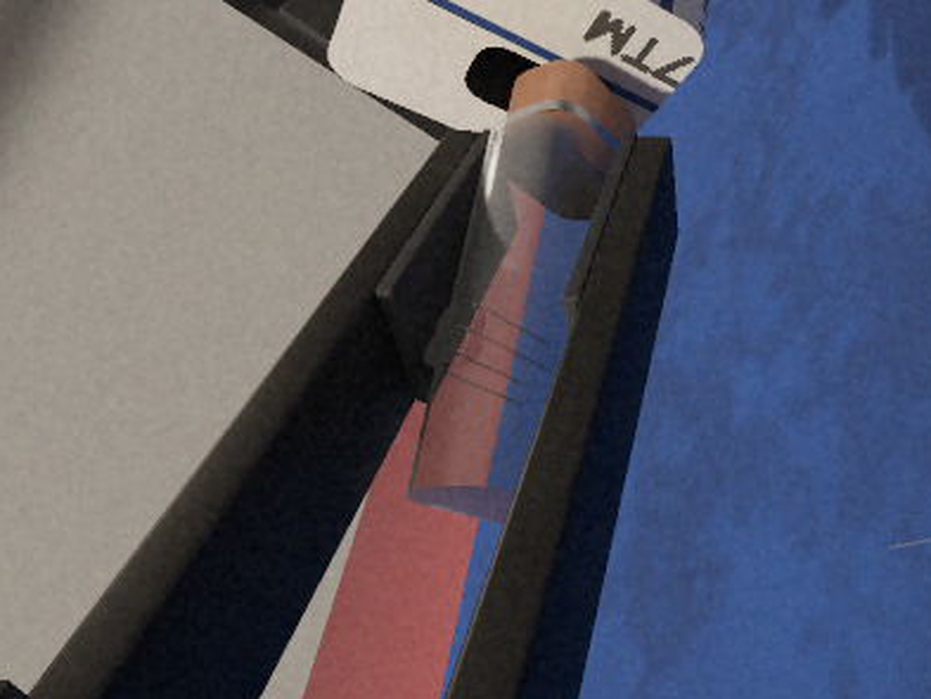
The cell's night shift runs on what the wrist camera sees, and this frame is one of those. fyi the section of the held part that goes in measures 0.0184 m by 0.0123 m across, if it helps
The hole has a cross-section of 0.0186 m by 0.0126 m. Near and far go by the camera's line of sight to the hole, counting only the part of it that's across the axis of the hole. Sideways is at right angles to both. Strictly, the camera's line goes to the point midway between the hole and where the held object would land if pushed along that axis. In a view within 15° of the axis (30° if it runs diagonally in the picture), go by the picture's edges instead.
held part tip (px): (577, 102)
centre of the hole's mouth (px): (531, 92)
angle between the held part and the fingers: 21°
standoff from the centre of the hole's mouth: 2 mm
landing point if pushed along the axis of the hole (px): (580, 92)

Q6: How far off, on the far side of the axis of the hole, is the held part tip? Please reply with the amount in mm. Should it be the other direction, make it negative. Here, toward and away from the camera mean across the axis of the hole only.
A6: -3

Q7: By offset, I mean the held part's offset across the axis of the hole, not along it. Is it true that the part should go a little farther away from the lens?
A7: Yes

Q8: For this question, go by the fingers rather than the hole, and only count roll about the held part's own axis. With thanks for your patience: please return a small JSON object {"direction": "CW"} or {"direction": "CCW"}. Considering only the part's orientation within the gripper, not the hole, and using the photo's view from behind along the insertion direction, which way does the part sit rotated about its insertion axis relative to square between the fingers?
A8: {"direction": "CCW"}

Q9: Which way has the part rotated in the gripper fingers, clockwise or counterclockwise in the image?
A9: Counterclockwise

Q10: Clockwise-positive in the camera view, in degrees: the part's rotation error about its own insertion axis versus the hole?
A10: 29°

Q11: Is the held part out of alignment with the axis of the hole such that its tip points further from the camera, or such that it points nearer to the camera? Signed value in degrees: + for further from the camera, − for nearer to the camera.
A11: -3
